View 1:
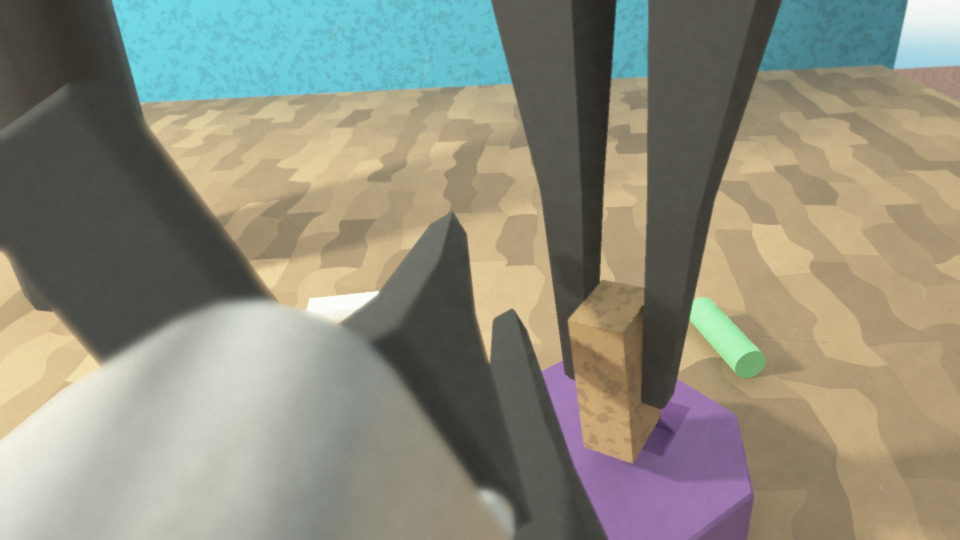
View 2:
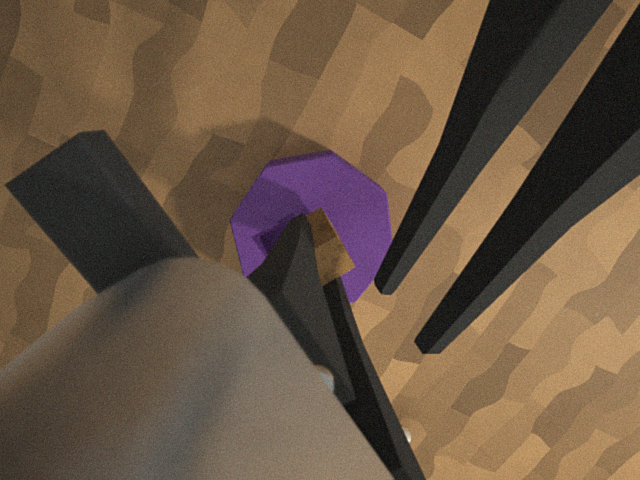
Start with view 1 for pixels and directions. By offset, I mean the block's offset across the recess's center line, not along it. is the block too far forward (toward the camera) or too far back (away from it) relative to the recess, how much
too far forward, 15.0 mm

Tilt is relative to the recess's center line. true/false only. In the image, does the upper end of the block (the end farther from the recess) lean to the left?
true

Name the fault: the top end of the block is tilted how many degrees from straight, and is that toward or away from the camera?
4 degrees toward the camera

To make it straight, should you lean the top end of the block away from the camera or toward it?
away

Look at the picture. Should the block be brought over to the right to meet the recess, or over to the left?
right
